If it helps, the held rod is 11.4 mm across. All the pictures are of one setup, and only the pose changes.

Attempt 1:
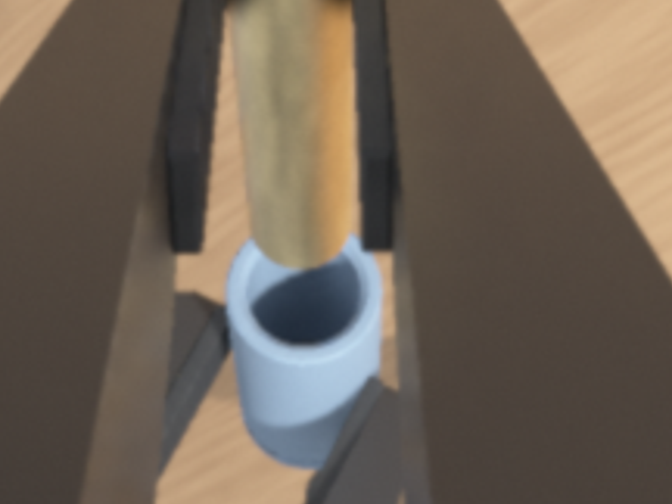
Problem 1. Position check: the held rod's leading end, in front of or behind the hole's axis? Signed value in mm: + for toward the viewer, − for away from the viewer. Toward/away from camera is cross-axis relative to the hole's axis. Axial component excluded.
0

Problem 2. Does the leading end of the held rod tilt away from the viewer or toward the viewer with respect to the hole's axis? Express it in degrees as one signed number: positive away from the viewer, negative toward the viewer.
0.0

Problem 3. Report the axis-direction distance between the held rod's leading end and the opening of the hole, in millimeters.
18

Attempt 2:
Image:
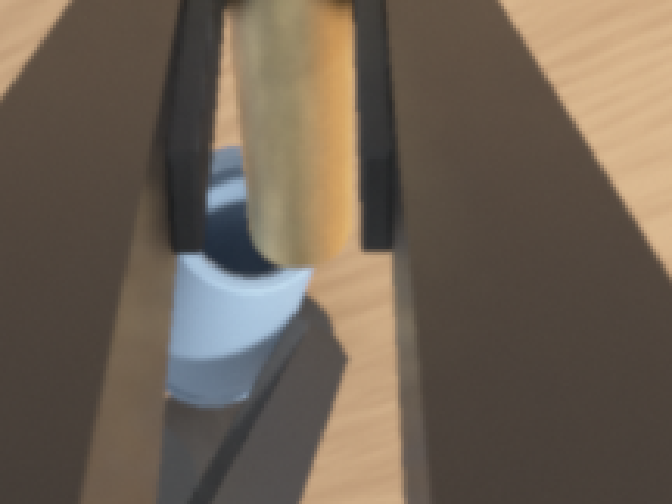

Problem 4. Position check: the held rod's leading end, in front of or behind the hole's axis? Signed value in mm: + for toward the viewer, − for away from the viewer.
3

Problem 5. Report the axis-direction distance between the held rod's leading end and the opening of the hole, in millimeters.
9

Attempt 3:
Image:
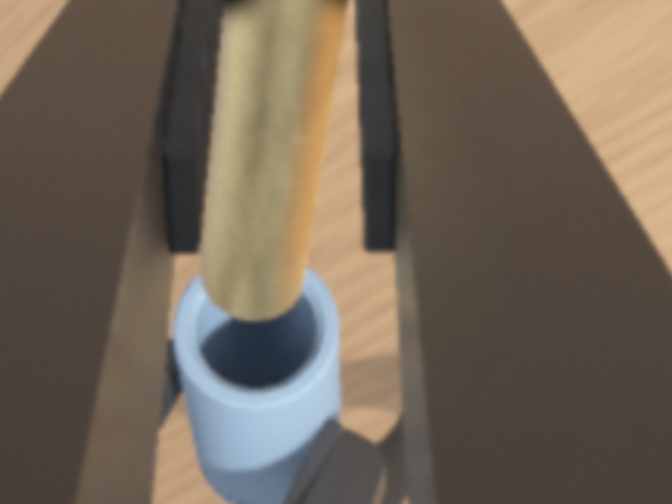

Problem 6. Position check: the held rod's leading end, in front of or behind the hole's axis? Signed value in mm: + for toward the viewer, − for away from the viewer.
-2

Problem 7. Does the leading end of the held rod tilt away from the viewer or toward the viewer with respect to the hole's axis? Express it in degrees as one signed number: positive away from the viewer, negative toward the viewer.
-7.4

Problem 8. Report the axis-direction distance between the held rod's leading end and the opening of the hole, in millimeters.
10

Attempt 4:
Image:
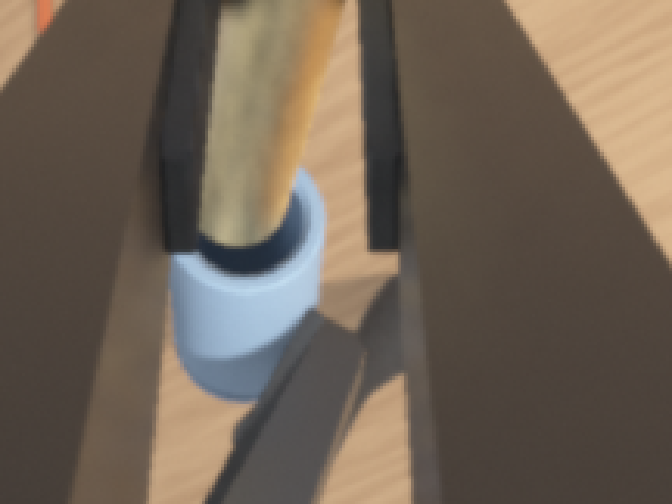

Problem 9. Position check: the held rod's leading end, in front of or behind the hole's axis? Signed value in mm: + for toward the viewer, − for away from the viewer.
1

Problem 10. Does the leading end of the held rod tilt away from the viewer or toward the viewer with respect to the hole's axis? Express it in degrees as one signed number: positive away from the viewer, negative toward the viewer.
2.4

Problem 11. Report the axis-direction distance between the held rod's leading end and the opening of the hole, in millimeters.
8

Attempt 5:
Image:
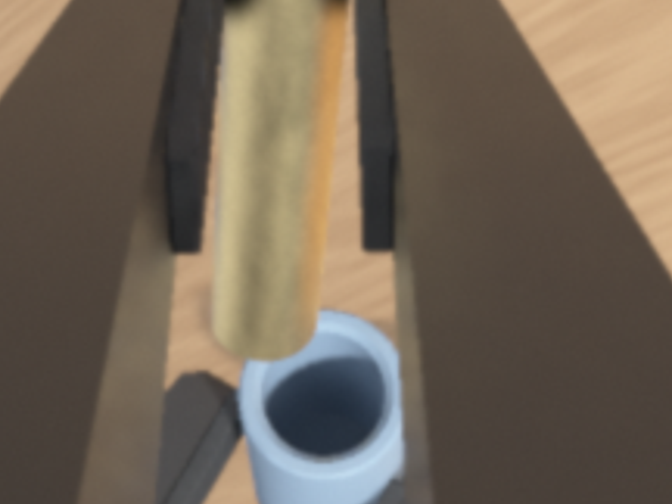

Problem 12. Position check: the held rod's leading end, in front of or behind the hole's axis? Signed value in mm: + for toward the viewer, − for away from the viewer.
-5

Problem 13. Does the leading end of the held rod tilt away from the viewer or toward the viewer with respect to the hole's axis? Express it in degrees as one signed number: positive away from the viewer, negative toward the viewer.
-18.6

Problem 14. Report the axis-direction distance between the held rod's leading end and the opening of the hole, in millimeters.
11

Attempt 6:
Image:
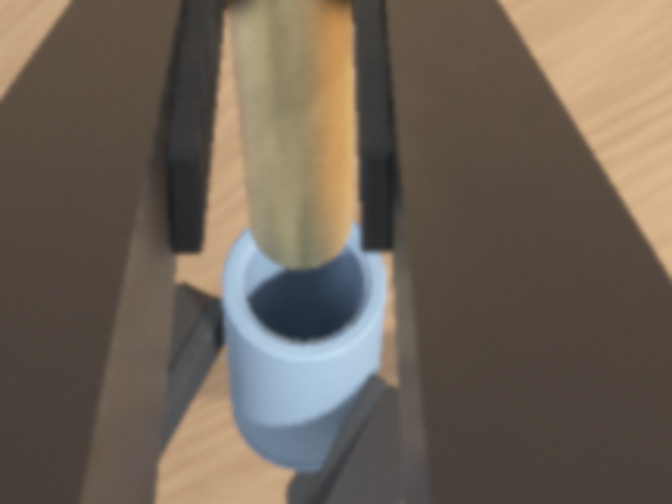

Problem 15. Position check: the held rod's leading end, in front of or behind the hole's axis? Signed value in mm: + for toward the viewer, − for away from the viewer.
-4

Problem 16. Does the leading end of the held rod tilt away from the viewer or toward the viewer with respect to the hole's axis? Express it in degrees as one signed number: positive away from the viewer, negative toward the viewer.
0.0

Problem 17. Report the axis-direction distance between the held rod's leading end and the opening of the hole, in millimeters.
7

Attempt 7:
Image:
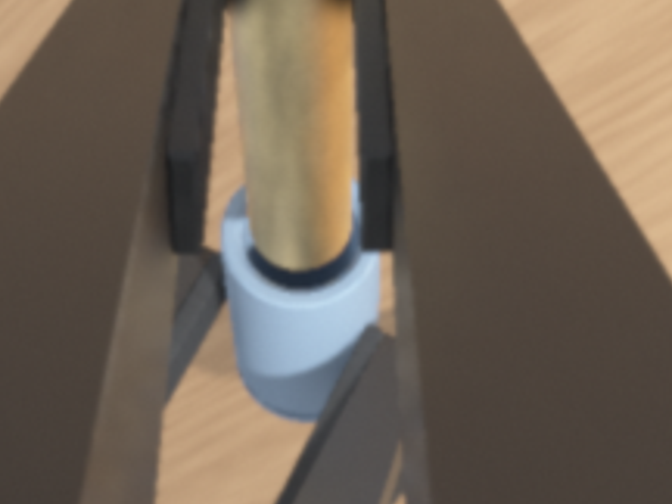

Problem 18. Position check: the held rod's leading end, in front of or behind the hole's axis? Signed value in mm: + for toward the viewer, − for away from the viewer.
3

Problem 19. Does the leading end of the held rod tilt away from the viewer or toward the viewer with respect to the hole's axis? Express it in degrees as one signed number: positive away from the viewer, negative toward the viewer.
0.0

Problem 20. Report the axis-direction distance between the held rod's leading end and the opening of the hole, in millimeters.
9

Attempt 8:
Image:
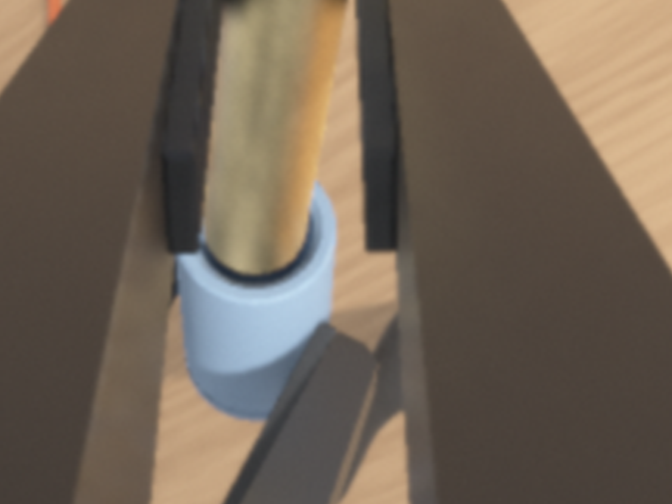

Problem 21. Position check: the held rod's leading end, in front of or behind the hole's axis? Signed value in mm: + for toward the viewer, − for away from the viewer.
3

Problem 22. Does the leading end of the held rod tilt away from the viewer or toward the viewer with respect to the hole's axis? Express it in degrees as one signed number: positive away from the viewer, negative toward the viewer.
-0.4

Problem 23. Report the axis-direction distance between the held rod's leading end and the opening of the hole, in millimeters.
7
